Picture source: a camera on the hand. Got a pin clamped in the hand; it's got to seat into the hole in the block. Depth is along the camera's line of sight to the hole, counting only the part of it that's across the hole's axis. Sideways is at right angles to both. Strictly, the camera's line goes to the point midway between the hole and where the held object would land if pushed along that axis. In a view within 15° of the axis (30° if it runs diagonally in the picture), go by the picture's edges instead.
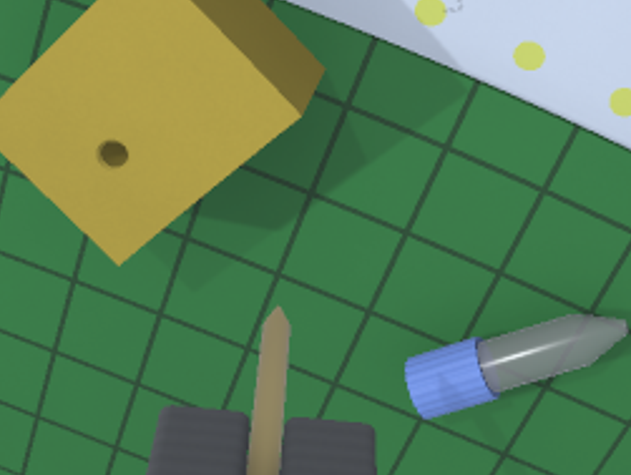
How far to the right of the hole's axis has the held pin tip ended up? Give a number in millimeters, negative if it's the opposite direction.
31.3
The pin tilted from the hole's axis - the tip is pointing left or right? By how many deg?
Left, 7°
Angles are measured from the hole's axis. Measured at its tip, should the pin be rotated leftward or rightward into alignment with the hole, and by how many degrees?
Rightward, 7°
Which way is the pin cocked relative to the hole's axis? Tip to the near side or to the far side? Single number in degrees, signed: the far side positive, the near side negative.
5
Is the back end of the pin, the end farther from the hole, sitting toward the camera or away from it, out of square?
Toward the camera
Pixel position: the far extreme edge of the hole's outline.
[107, 166]
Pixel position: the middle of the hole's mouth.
[113, 155]
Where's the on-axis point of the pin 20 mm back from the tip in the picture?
[270, 394]
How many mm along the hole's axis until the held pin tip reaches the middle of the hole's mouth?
40.1 mm
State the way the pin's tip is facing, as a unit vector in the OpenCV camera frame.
[0.05, -0.64, 0.77]
